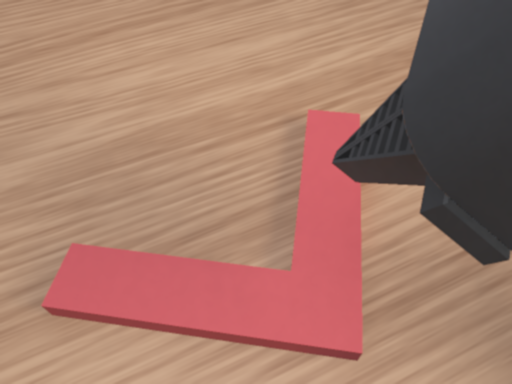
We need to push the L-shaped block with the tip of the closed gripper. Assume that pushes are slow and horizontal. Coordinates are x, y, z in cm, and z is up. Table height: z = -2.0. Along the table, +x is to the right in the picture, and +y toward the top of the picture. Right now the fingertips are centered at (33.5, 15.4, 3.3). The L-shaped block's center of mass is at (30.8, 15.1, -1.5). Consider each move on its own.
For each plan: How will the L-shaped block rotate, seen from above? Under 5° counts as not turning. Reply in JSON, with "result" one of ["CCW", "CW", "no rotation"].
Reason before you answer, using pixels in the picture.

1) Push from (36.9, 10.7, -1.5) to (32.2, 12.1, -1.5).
Center of mass: (266, 243)
Path: (430, 344) to (304, 310)
Looking along the push, its line passes 2.5 cm left of the center of mass.
Pushing on the left turns it clockwise.
Answer: {"result": "CW"}

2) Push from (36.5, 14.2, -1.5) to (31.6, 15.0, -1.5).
Center of mass: (266, 243)
Path: (400, 260) to (285, 245)
The line of the push goes through the center of mass.
That leaves almost no lever to turn it.
Answer: {"result": "no rotation"}
